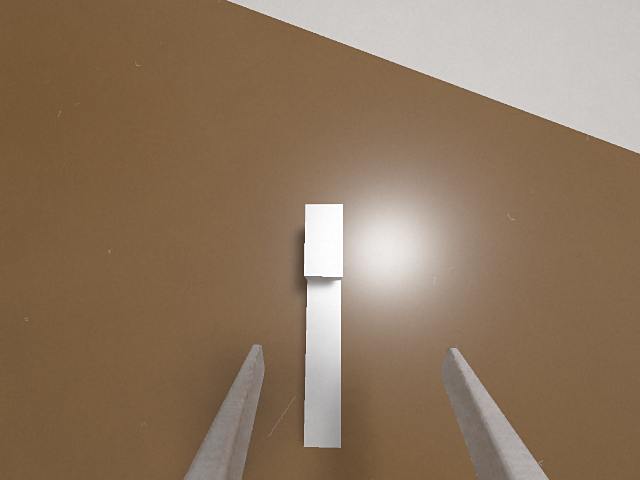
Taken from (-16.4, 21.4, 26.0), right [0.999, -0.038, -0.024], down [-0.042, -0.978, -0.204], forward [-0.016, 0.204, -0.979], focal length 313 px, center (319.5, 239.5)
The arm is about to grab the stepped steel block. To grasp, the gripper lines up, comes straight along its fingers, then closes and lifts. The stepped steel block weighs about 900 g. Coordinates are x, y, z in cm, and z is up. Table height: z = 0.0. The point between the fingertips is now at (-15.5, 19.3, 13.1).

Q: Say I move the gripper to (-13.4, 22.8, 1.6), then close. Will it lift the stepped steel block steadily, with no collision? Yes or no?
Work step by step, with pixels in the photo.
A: Open fingertips: (320, 283) and (411, 284)
Their height above the table: 1.6 cm
Way in: a finger hits the stepped steel block at (318, 295).
Answer: No

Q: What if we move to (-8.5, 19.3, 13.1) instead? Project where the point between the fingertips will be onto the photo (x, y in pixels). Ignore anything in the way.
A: (537, 351)

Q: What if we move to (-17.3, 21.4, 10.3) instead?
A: (310, 305)
